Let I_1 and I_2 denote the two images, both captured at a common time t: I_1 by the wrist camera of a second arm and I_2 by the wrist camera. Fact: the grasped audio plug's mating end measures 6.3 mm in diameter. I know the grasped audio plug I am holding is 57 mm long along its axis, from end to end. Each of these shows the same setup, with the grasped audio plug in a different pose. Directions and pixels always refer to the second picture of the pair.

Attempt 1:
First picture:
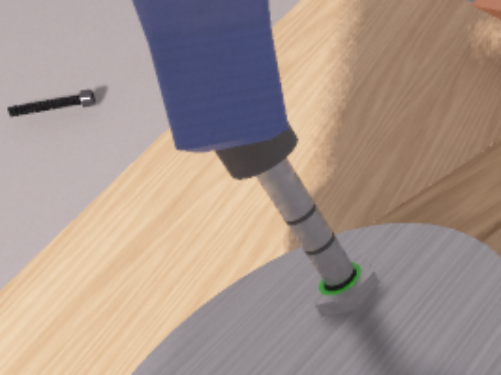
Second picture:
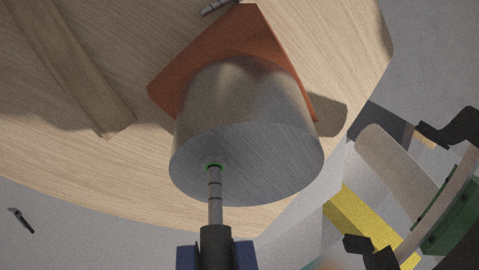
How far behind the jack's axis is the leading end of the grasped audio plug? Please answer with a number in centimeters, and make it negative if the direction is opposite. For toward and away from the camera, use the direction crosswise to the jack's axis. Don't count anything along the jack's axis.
-0.04
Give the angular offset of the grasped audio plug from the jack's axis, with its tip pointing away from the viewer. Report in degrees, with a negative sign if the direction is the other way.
-2
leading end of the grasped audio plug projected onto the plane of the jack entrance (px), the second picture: (214, 167)

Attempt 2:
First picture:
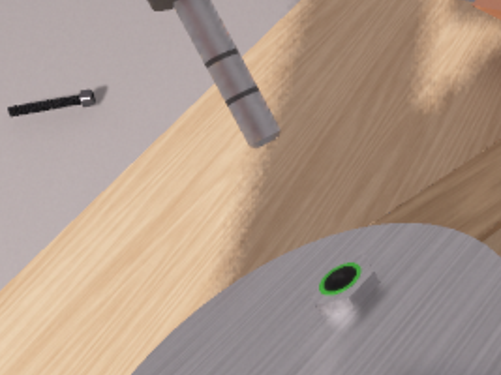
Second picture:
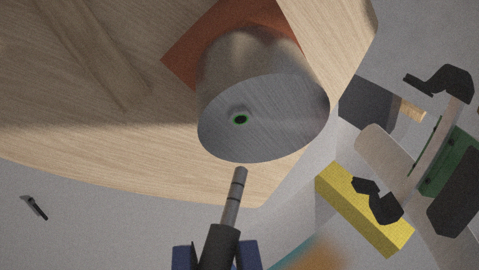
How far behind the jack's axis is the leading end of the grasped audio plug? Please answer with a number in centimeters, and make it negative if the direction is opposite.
-0.10
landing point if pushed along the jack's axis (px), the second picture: (233, 119)

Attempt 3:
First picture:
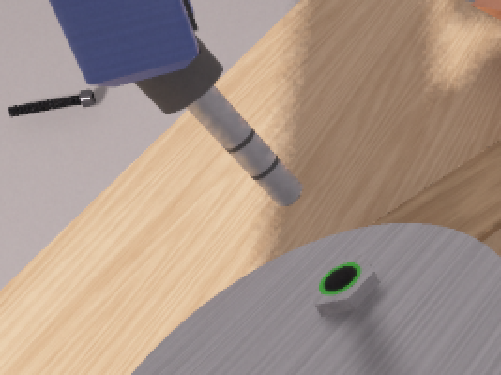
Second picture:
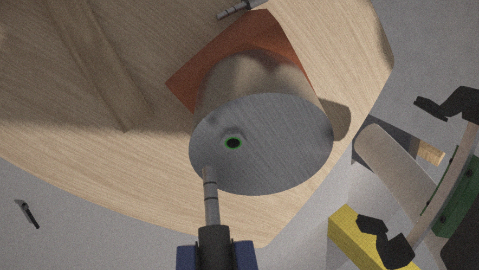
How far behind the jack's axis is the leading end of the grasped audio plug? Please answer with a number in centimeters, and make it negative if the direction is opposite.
0.18
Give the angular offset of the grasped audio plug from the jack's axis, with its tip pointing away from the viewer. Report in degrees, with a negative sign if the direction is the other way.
-10
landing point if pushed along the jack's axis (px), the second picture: (210, 145)

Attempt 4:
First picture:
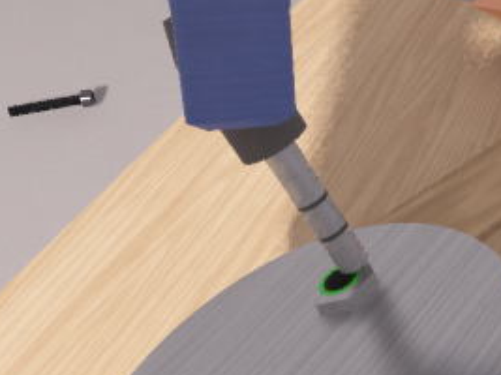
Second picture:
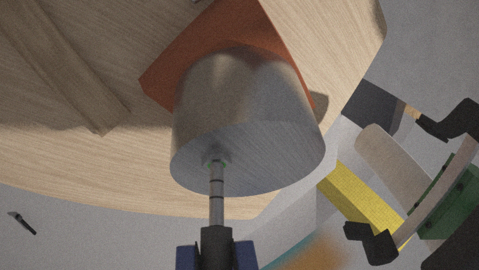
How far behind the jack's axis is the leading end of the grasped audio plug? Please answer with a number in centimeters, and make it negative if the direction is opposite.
-0.40
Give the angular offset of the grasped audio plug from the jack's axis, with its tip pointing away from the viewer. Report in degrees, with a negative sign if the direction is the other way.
-4
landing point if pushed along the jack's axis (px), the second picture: (216, 161)
